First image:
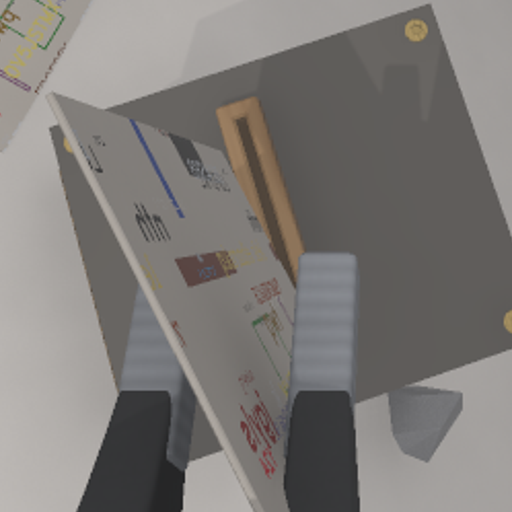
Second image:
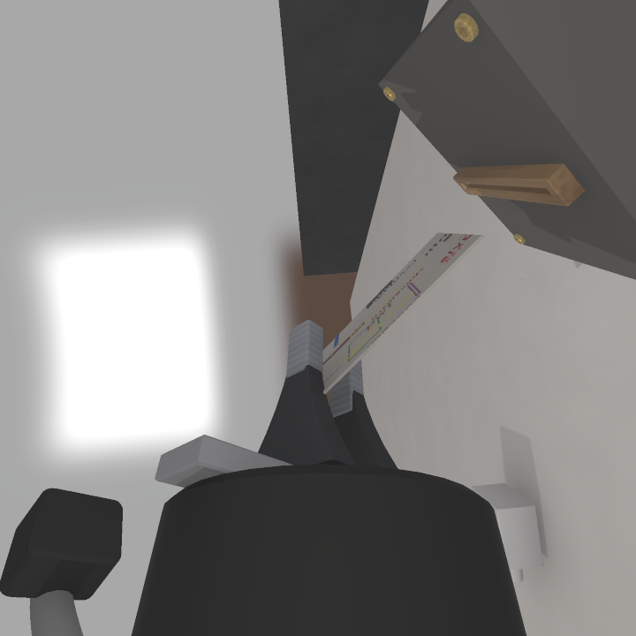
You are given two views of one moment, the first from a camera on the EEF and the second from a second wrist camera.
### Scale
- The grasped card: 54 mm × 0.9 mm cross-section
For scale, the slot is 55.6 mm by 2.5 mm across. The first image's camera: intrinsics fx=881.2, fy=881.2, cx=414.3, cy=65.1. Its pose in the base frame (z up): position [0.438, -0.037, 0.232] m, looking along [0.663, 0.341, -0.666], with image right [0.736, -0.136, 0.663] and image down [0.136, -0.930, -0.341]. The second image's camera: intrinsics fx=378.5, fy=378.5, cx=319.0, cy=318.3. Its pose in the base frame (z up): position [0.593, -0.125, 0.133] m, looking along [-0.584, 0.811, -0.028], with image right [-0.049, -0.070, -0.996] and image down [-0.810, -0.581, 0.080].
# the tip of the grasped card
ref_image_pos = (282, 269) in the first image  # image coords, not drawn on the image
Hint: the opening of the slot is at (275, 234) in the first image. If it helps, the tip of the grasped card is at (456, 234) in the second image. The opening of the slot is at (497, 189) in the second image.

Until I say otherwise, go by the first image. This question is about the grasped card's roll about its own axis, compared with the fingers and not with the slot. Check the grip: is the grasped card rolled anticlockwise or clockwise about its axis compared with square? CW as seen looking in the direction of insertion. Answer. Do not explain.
Anticlockwise
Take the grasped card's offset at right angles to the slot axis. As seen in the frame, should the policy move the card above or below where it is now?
Above
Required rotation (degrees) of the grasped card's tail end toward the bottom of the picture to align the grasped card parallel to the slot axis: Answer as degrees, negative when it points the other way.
0.0
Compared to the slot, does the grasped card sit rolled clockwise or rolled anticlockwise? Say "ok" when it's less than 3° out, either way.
Anticlockwise
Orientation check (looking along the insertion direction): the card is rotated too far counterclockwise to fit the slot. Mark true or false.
True
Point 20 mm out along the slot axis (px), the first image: (259, 235)
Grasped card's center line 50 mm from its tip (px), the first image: (230, 289)
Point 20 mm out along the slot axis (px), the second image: (452, 234)
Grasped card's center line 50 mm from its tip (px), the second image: (351, 340)
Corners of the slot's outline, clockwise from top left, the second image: (461, 184), (546, 190), (551, 196), (465, 188)
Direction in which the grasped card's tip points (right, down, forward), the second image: [0.67, -0.71, -0.23]
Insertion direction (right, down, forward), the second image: [0.67, -0.71, -0.23]
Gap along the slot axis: 20.4 mm
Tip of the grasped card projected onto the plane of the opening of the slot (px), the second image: (504, 184)
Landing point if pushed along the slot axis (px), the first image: (295, 264)
